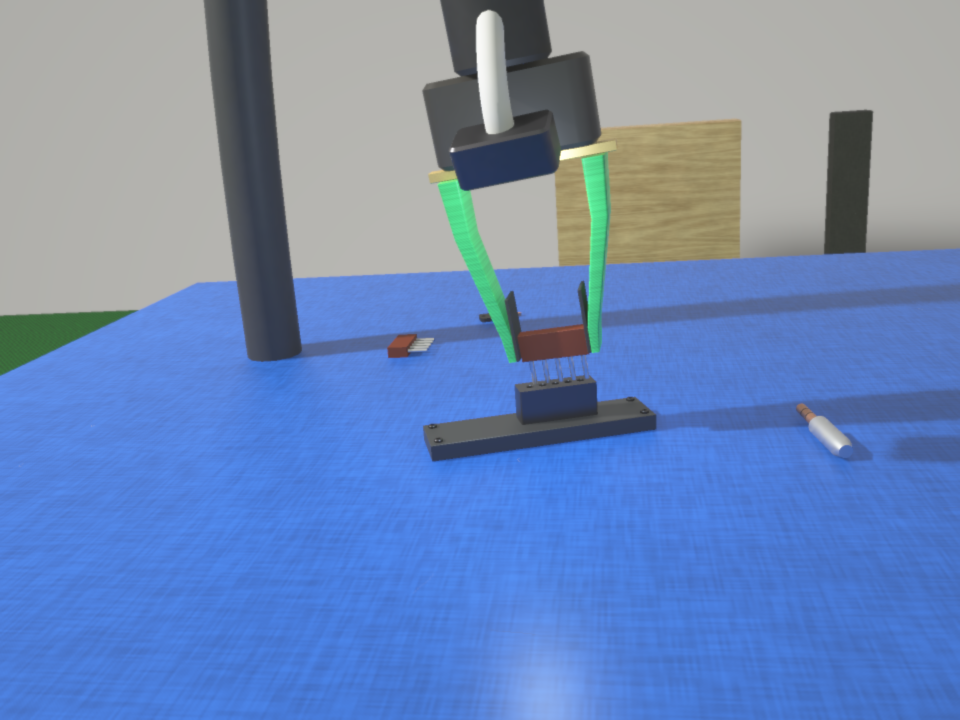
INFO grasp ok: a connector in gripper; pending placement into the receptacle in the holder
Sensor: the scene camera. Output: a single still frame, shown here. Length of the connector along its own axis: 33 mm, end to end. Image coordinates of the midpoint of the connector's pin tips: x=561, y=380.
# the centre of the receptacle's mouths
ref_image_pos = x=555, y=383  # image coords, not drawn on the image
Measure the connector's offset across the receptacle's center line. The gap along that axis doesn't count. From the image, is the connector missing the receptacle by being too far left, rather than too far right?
No
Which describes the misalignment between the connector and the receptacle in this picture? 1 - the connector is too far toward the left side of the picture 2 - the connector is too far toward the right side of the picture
2
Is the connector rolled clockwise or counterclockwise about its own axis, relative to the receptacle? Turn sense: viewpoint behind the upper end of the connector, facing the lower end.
Clockwise
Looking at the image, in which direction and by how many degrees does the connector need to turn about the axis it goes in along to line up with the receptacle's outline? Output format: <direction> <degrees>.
counterclockwise 24
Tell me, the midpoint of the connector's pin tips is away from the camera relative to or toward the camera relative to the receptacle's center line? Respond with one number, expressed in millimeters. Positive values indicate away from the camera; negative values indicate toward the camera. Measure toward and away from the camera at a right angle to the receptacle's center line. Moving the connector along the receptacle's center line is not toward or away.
-2.4
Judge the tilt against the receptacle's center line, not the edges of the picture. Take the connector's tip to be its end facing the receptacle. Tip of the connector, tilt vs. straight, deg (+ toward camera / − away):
-2°
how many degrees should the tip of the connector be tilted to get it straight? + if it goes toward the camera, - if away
+2°
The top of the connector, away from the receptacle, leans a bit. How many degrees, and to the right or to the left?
7° to the left
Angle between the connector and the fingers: 0 degrees
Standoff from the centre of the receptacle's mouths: 2.2 mm
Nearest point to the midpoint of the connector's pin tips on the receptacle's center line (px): x=555, y=379
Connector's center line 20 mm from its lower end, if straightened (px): x=559, y=349
